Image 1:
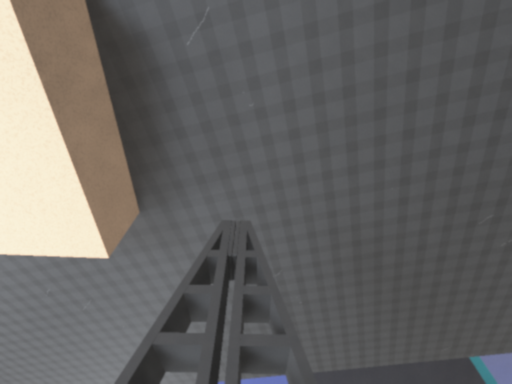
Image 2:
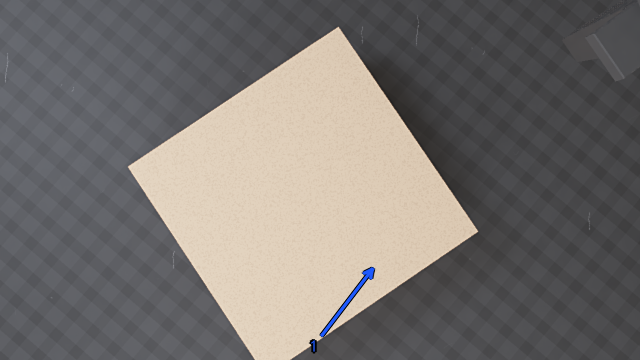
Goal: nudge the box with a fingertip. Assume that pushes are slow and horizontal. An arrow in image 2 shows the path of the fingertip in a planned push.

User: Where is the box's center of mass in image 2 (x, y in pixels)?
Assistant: [304, 198]
